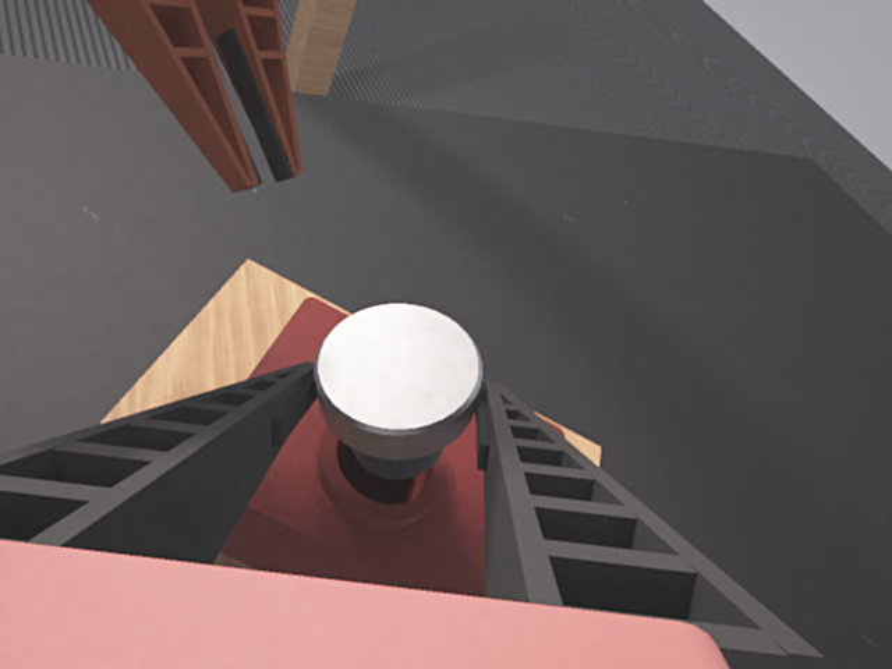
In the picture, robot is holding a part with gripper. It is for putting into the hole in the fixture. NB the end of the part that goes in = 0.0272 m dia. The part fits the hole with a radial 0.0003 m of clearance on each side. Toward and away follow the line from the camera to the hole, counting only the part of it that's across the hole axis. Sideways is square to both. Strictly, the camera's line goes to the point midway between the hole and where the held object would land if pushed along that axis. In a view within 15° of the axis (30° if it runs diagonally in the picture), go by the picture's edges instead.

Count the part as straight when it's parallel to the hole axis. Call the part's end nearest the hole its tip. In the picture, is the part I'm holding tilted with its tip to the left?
No
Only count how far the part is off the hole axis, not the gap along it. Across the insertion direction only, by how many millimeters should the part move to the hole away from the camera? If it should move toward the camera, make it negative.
-0.9 mm
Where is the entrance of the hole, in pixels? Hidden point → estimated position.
x=386, y=456
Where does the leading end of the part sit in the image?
x=398, y=437
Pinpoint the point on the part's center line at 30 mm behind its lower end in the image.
x=399, y=366
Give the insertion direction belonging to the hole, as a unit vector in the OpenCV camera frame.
[-0.40, 0.60, 0.69]
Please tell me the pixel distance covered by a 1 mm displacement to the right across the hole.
3.6
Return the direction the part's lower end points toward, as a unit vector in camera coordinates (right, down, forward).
[-0.07, 0.66, 0.75]
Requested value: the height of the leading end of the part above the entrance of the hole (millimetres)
9.0 mm
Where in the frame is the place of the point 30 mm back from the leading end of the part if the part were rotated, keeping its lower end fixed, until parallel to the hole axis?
x=443, y=374
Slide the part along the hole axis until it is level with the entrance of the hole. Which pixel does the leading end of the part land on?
x=386, y=453
